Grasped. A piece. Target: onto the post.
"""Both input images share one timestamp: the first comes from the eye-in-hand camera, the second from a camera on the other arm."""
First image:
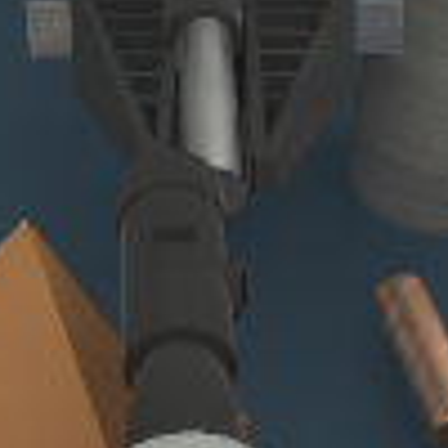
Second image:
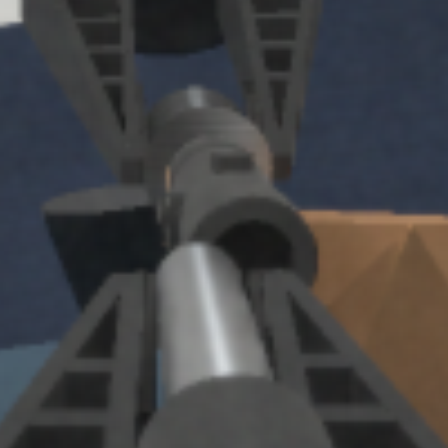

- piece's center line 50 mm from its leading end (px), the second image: (214, 184)
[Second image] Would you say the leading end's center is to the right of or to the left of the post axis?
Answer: right
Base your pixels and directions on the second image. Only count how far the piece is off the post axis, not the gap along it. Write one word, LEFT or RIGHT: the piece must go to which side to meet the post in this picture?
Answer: LEFT
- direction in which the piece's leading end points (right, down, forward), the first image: [-0.04, -0.75, 0.66]
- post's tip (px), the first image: (213, 193)
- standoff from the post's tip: 2.3 mm
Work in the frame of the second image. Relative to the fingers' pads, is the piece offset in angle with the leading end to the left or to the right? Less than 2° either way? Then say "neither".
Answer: neither
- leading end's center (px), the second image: (252, 262)
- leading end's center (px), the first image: (170, 192)
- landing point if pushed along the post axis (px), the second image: (254, 267)
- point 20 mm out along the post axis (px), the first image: (218, 272)
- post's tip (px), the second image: (197, 285)
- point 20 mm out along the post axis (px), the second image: (190, 245)
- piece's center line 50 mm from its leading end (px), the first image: (183, 422)
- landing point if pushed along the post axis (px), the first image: (170, 184)
